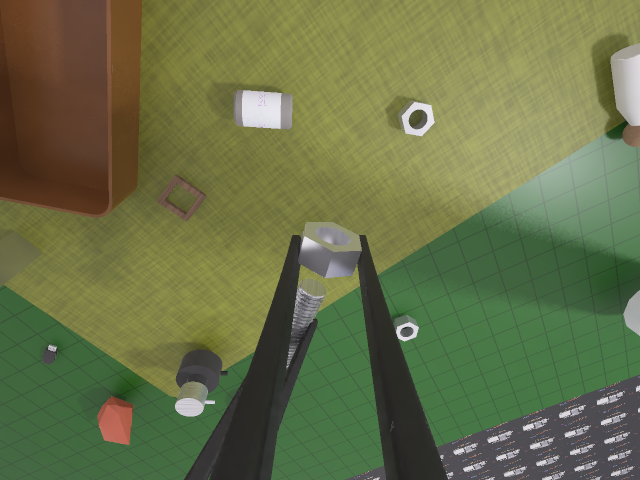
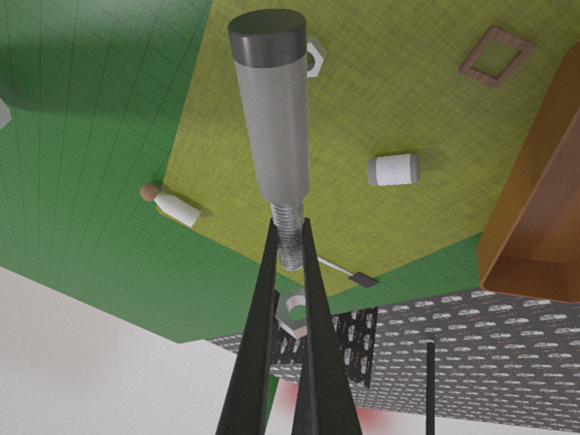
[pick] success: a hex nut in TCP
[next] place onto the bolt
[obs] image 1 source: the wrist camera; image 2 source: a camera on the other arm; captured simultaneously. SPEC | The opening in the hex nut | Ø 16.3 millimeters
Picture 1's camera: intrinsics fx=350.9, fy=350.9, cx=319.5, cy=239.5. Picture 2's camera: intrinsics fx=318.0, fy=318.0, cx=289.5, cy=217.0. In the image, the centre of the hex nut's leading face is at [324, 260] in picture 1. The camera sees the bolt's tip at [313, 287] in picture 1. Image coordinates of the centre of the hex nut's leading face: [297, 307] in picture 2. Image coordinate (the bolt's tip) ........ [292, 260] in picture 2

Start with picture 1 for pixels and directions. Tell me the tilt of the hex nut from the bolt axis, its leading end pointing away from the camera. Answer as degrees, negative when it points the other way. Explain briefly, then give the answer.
Leading end at [324, 260]
10 mm back along its center line: [330, 242]
If it were straight, that would be at [332, 243]
The difference has a component of 0.1 px farther from the camera
At about 1.02 px/mm, that's 0.1 / 1.02 = 0.1 mm
Its tail end leans asin(0.1 / 10) = 1° that way, so its leading end points closer to the camera
=> -1
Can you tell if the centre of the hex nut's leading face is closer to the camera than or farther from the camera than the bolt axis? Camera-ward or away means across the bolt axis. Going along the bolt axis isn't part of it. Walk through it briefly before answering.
Picture 1: leading end at [324, 260], bolt at [313, 287]
Picture 2: leading end at [297, 307], bolt at [292, 260]
Let g be the gap along the axis, d the offset away from picture 1's camera, and s the offset to the right in picture 1
s ≈ -0.4 mm
In picture 1 it looks 13.3 mm out along the axis: 0.82 g + 0.58 d = 13.3
In picture 2 it looks 29.4 mm out along the axis: 0.56 g - 0.83 d - 0.05 s = 29.4
Solving: g = 27.9 mm, d = -16.6 mm
=> closer
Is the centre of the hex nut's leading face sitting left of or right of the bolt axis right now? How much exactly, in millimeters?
0.4 mm left
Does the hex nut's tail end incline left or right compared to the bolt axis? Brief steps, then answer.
Leading end at [324, 260]
10 mm back along its center line: [330, 242]
If it were straight, that would be at [332, 243]
The difference has a component of 2.2 px left
At about 2.21 px/mm, that's 2.2 / 2.21 = 1.0 mm
Its tail end leans asin(1.0 / 10) = 6° that way, so its leading end points right
=> left
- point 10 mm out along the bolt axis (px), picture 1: [320, 273]
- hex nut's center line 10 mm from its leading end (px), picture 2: [299, 314]
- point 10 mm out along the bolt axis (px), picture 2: [293, 269]
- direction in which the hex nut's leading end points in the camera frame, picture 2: [-0.17, -0.64, -0.75]
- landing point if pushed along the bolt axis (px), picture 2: [294, 285]
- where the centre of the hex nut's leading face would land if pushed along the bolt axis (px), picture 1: [304, 304]
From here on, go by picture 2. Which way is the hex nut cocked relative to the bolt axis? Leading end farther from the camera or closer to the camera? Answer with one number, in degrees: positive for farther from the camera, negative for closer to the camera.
0
